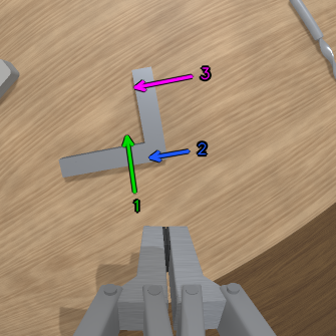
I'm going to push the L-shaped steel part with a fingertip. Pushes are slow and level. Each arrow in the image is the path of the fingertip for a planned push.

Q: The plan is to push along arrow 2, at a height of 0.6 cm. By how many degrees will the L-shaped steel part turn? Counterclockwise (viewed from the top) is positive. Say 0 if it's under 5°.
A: -18
